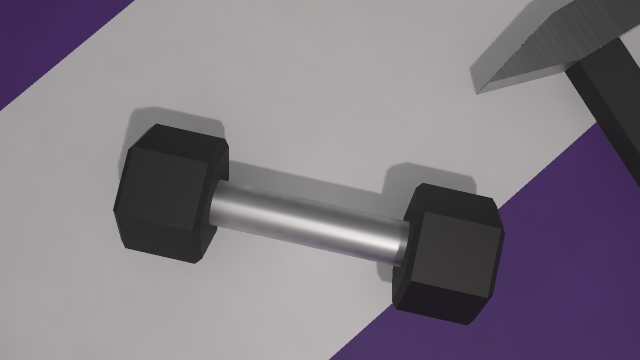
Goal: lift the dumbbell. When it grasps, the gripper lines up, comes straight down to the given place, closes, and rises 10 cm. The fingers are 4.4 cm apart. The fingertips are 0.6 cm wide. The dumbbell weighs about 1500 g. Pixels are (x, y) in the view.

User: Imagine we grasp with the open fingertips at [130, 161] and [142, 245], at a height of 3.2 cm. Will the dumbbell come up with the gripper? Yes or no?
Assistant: No
